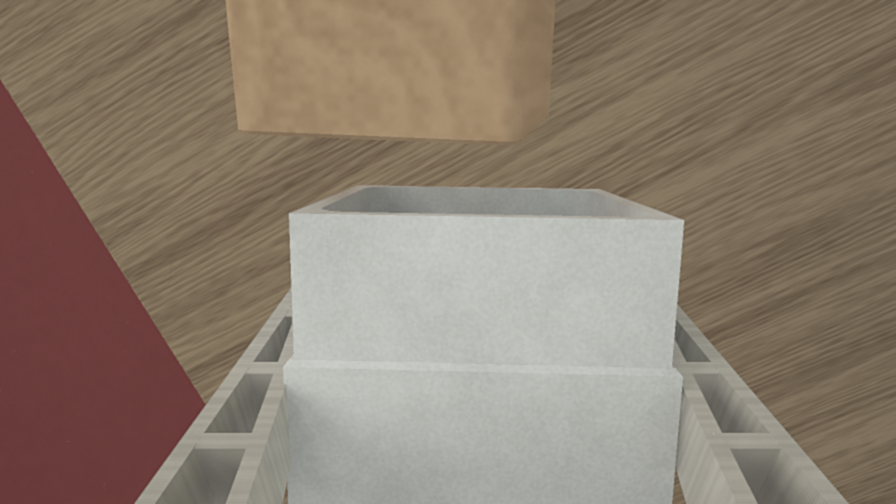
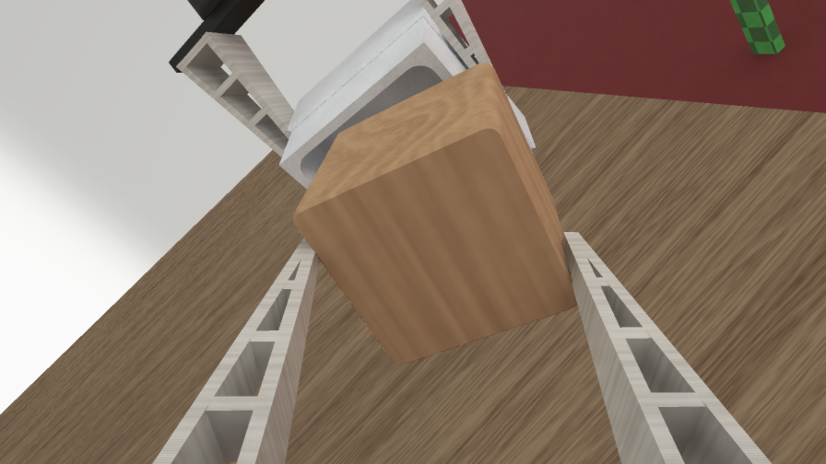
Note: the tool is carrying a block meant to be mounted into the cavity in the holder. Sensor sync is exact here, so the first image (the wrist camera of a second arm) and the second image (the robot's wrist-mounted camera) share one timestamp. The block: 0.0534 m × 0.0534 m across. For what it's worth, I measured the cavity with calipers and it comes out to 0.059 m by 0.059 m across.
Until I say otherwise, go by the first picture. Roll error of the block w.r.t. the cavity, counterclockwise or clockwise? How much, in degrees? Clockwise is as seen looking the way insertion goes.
12° clockwise
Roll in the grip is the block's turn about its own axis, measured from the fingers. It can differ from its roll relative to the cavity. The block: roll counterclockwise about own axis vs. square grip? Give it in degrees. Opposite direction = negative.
27
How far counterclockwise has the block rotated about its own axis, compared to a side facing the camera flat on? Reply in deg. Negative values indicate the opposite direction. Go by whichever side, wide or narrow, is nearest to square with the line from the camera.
-18
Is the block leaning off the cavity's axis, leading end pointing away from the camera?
Yes
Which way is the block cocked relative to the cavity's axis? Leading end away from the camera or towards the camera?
Away
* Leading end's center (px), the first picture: [412, 124]
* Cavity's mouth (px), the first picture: [480, 198]
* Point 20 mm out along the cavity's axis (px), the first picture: [483, 104]
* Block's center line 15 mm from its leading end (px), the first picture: [412, 50]
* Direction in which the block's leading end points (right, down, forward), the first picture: [-0.01, 0.95, 0.31]
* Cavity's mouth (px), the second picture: [412, 174]
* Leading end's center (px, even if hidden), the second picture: [446, 172]
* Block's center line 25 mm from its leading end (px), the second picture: [443, 209]
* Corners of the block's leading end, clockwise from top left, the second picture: [335, 136], [488, 61], [554, 206], [412, 261]
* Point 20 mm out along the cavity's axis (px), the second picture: [412, 206]
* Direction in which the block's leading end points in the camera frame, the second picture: [0.08, -0.51, 0.85]
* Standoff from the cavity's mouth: 15.7 mm
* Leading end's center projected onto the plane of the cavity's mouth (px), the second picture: [444, 148]
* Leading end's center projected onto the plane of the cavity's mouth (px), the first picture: [412, 197]
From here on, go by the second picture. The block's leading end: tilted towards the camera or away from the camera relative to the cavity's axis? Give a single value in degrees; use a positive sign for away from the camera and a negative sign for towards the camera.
6
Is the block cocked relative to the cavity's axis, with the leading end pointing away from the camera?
Yes
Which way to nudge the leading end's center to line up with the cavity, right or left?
Left
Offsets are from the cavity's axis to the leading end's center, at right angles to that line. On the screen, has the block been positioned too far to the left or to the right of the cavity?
It has been positioned too far to the right.
